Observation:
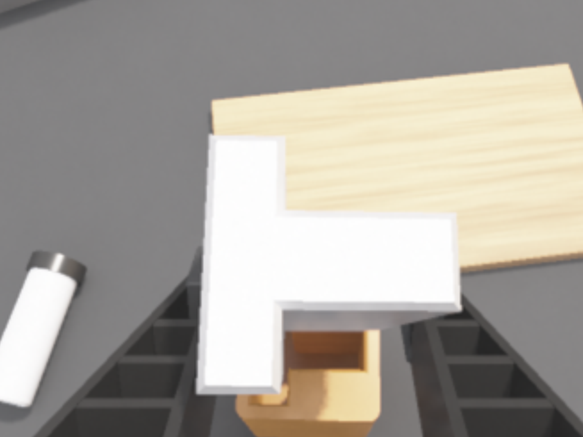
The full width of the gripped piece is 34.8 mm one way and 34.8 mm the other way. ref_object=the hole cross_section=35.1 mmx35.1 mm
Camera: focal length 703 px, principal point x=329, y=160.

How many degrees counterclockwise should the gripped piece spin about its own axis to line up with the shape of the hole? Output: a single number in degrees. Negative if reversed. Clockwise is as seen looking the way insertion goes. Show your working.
Across its tip, its midline runs from x=248, y=304 to x=369, y=305
Matched to the hole, that would run from x=249, y=303 to x=369, y=307
So it's rolled about 2° counterclockwise
So: -2
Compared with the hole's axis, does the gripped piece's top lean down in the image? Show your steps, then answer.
Tip at x=309, y=305
50 mm back along its center line: x=317, y=288
If it were straight, that would be at x=306, y=238
The difference has a component of 48.2 px down in the image
At about 4.76 px/mm, that's 48.2 / 4.76 = 10.1 mm
Its top leans asin(10.1 / 50) = 12° that way, so its tip points up in the image
So: Yes
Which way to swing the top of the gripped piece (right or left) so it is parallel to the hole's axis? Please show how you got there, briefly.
Tip at x=309, y=305
50 mm back along its center line: x=317, y=288
If it were straight, that would be at x=306, y=238
The difference has a component of 12.3 px right
At about 4.97 px/mm, that's 12.3 / 4.97 = 2.5 mm
Its top leans asin(2.5 / 50) = 3° that way, so its tip points left
So: Left
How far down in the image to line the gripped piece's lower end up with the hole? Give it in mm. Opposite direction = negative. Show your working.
Tip at x=309, y=305, hole at x=310, y=346
Gap along the axis ≈ 41.5 mm
Pushed straight in, it lands at x=311, y=340
Its miss has a component of 6.5 px up in the image
Scale that way ≈ 3.16 px/mm
Offset = 6.5 / 3.16 = 2.1 mm
So: 2.1
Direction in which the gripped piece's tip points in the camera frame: [-0.06, 0.26, 0.96]
